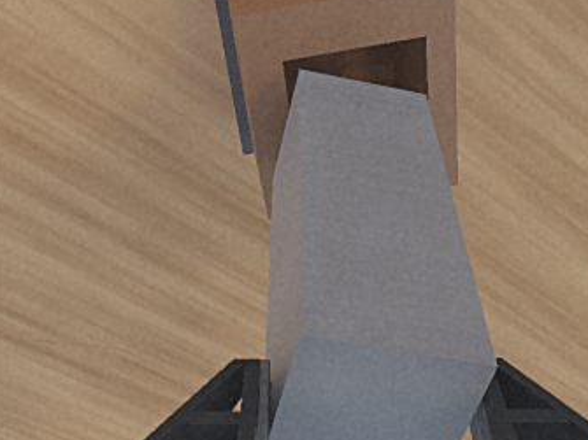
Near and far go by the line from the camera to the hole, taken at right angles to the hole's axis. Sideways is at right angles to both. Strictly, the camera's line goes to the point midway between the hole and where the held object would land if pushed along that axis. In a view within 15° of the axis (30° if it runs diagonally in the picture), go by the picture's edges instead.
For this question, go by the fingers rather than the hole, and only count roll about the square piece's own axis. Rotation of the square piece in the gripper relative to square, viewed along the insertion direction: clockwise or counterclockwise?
Clockwise

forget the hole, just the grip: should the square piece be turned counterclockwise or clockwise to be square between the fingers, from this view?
counterclockwise

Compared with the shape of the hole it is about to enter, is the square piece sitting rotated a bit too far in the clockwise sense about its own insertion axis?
Yes

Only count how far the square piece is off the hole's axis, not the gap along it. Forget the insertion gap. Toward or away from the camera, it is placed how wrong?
Too far away from the camera

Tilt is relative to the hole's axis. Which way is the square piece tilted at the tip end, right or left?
Right

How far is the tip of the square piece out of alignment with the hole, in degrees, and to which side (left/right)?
8 degrees, right

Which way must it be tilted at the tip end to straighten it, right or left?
left

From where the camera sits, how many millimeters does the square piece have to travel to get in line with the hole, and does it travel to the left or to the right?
4.2 mm, to the right

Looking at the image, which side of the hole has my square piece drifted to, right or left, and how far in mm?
Left, 4.2 mm

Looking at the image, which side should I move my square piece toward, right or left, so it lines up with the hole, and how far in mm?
Right, 4.2 mm
